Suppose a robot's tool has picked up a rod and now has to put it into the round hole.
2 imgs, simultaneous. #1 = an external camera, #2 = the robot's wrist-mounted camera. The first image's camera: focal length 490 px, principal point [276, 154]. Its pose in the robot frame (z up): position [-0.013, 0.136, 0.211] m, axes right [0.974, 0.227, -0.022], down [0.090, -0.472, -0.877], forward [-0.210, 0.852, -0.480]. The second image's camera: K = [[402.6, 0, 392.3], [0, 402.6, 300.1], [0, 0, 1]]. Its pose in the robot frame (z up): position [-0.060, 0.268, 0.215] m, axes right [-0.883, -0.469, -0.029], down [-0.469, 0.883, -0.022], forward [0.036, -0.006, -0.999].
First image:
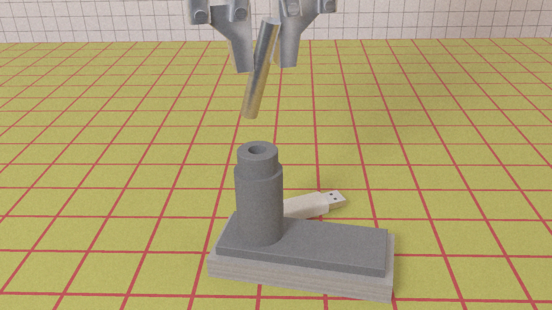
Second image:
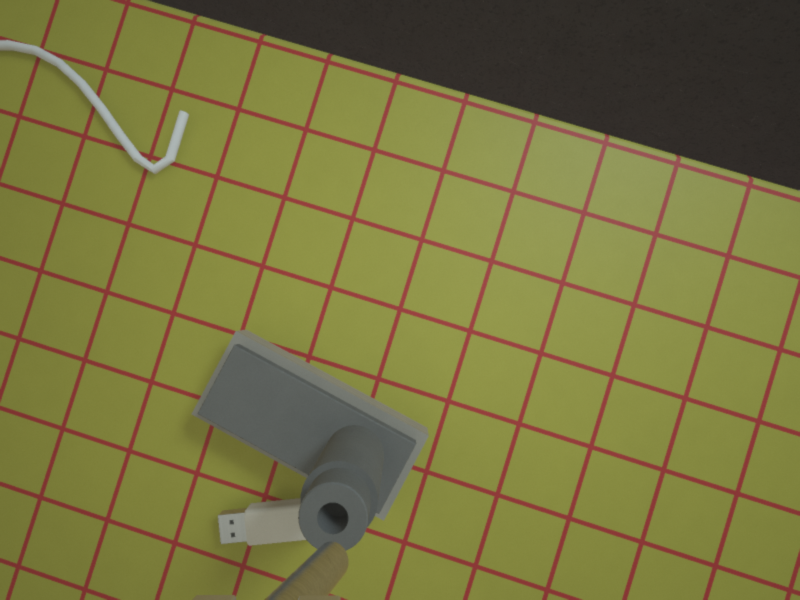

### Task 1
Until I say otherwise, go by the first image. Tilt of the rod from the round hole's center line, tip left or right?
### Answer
left

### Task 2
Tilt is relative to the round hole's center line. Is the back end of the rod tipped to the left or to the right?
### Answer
right

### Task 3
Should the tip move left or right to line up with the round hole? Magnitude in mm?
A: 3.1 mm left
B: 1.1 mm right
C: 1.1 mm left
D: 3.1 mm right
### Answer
D

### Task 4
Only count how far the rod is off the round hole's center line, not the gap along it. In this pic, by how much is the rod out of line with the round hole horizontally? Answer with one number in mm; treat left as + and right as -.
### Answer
+3.1 mm

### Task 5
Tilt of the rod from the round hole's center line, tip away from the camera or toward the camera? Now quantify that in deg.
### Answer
away, 7 degrees

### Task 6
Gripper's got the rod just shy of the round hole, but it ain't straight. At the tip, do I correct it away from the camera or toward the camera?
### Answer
Toward

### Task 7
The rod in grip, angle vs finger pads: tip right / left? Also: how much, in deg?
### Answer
left, 13 degrees
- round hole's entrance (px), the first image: [257, 149]
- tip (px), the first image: [248, 114]
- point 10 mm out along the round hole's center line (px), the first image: [256, 130]
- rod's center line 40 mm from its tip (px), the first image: [269, 29]
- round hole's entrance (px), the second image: [332, 518]
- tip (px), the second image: [332, 560]
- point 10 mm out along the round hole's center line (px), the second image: [325, 539]
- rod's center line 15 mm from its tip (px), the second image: [301, 594]
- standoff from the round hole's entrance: 18.1 mm
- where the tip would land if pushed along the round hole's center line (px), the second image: [344, 518]
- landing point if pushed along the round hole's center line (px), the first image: [250, 150]

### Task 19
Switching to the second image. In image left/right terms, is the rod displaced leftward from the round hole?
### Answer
No

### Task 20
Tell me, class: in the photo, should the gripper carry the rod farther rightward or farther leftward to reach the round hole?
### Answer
It should carry it farther leftward.
